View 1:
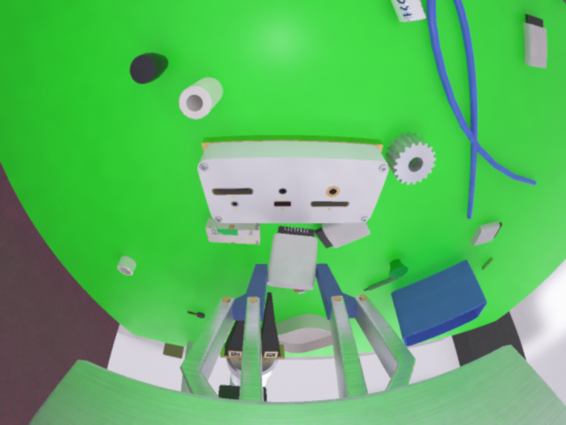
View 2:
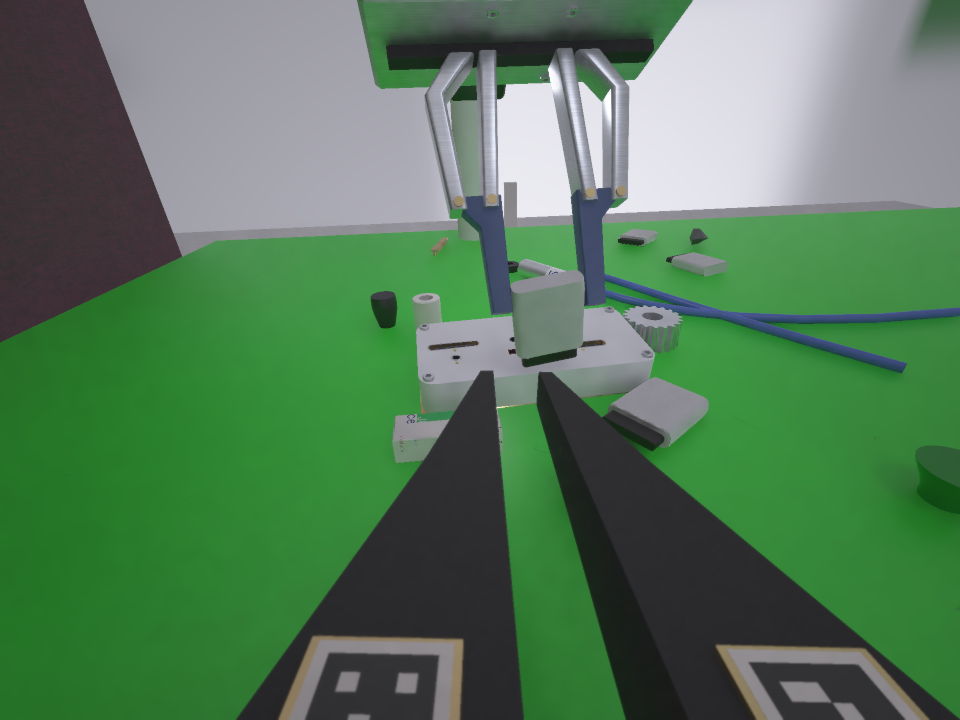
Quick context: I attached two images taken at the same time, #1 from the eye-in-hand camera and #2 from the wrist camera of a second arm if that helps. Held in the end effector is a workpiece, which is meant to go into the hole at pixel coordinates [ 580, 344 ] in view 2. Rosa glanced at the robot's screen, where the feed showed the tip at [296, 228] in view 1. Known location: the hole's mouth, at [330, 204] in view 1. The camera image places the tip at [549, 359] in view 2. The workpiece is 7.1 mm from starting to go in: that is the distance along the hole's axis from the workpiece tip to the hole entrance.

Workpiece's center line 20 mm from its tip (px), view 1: [294, 251]
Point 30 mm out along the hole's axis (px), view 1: [336, 235]
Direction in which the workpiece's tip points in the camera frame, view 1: [0.13, -0.80, 0.58]
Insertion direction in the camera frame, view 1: [0.00, -0.74, 0.68]
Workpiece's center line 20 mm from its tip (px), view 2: [548, 330]
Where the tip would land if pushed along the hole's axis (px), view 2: [548, 370]
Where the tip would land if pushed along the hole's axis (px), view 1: [296, 222]
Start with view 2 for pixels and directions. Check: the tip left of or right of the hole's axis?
Left
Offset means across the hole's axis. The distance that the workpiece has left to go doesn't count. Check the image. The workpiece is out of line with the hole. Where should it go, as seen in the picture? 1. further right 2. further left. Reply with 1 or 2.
1
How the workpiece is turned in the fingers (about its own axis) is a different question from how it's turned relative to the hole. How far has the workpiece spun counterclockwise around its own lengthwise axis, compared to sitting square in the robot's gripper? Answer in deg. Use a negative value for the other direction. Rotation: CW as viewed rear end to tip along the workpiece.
0
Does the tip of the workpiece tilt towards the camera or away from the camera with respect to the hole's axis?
Away
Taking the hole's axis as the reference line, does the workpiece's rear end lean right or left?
Left
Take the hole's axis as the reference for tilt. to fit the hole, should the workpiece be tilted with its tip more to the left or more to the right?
left
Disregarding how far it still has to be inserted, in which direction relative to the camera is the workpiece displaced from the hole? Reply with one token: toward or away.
toward
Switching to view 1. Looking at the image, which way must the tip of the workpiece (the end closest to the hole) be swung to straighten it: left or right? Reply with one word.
left
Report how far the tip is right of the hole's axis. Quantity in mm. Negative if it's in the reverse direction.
-28.9
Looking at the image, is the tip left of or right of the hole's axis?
Left
